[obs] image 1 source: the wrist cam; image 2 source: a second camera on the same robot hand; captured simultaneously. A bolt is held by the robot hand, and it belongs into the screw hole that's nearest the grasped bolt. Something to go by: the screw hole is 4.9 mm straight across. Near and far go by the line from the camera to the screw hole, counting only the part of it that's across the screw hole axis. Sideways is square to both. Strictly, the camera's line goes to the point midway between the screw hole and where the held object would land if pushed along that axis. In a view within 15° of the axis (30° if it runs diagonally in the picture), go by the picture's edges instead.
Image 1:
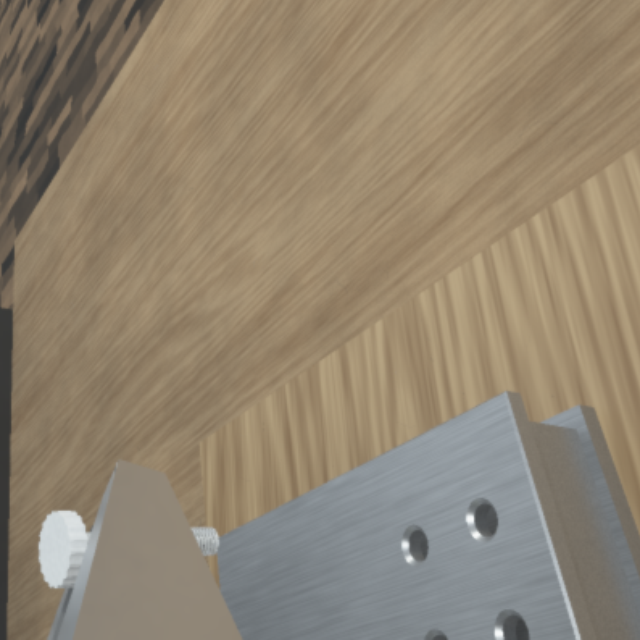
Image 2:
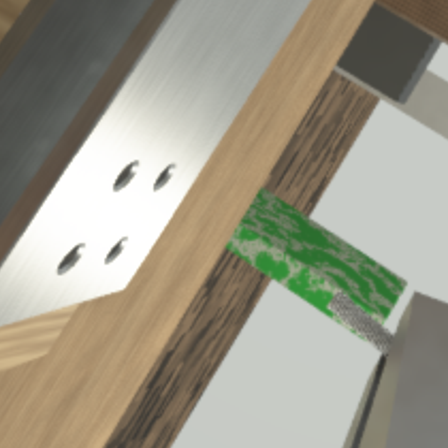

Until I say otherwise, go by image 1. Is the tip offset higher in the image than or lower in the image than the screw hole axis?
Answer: lower

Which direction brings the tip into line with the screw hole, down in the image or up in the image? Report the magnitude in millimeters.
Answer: 2.2 mm up

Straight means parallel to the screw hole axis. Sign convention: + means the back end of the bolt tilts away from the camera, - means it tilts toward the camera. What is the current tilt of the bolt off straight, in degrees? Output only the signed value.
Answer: -6

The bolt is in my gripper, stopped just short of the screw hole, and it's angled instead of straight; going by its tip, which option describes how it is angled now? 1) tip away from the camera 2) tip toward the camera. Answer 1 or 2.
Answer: 1

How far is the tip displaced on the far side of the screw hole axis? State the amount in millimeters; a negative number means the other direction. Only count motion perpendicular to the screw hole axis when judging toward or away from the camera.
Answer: -1.5

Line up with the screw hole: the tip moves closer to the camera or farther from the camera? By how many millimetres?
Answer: 1.5 mm farther

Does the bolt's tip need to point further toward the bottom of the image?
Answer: Yes

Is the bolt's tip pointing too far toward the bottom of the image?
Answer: No
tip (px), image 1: [211, 541]
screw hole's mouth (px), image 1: [414, 545]
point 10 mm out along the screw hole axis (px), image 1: [367, 540]
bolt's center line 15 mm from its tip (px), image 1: [126, 545]
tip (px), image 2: [334, 299]
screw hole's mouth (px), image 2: [164, 177]
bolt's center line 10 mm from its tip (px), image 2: [376, 334]
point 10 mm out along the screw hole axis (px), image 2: [206, 204]
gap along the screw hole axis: 40.4 mm
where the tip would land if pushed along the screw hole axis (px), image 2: [156, 180]
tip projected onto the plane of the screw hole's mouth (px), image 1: [421, 560]
